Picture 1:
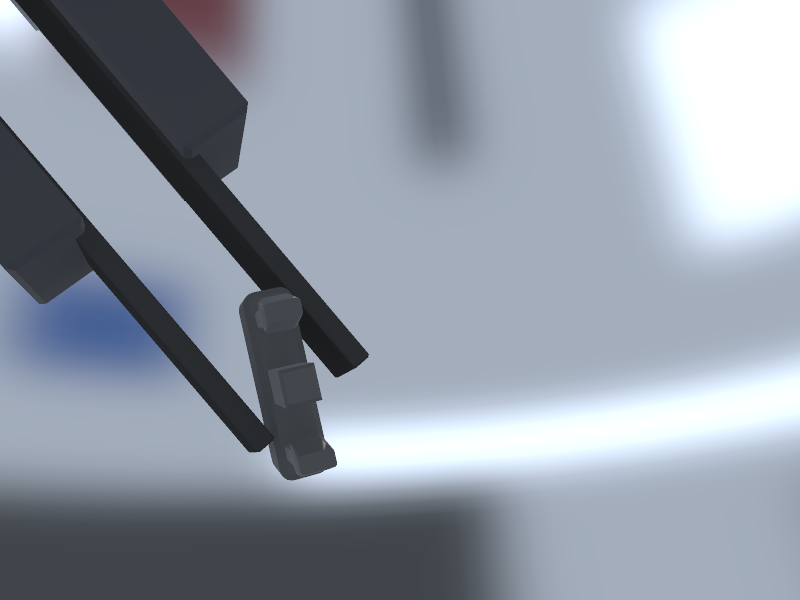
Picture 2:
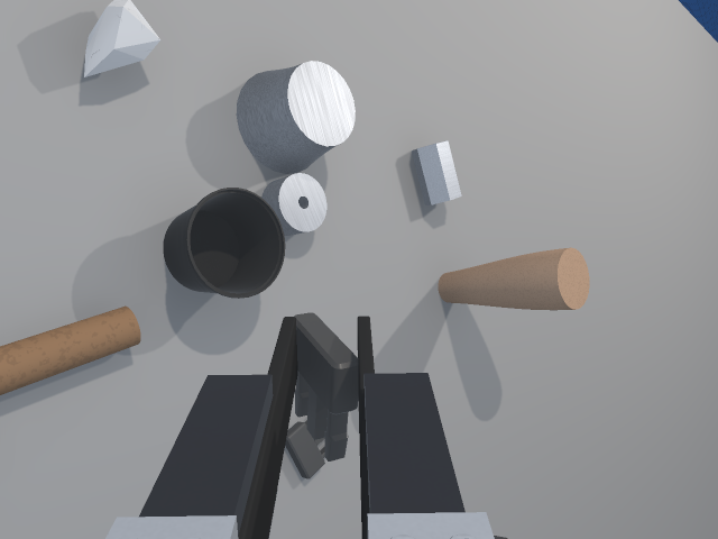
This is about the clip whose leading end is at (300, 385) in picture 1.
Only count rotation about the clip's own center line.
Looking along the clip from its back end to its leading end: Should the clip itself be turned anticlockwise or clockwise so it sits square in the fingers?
clockwise
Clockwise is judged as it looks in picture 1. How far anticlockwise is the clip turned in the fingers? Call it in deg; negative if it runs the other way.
-27
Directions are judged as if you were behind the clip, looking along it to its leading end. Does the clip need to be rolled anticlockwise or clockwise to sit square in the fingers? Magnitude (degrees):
clockwise, 27°
